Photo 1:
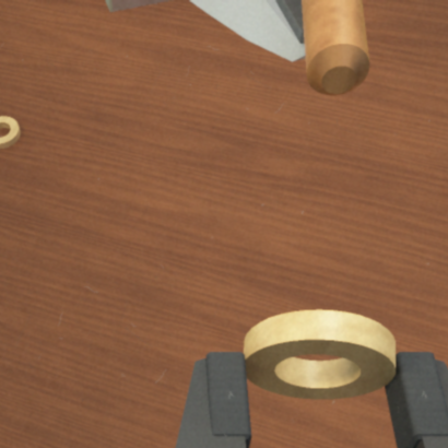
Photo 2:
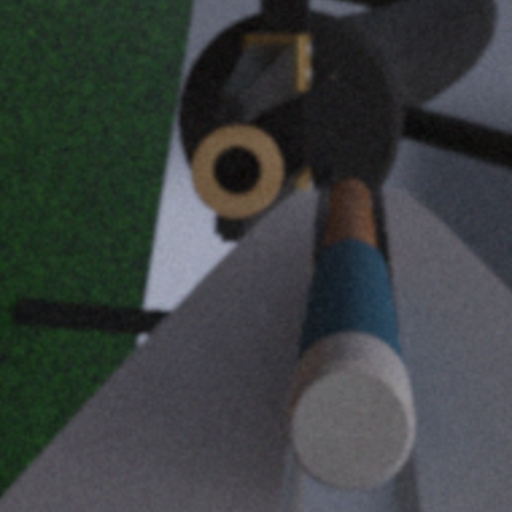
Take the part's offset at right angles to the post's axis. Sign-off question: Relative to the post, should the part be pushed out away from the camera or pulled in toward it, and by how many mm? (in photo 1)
In toward the camera, 26.0 mm

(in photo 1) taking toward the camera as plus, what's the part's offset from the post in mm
-26.0 mm

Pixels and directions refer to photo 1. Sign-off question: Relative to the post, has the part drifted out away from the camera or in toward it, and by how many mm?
Out away from the camera, 26.0 mm

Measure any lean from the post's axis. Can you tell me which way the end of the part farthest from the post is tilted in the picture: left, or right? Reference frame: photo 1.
Left

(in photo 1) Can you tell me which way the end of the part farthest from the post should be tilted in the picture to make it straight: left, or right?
Right

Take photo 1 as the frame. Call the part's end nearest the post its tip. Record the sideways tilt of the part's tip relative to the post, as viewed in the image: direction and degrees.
Right, 5°

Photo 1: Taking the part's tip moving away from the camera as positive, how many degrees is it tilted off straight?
-6°

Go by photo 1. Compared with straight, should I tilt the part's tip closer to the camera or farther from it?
Farther from the camera.

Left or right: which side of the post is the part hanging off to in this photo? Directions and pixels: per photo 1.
left

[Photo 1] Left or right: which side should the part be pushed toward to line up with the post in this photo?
right

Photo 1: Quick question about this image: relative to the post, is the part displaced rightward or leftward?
It's displaced leftward.
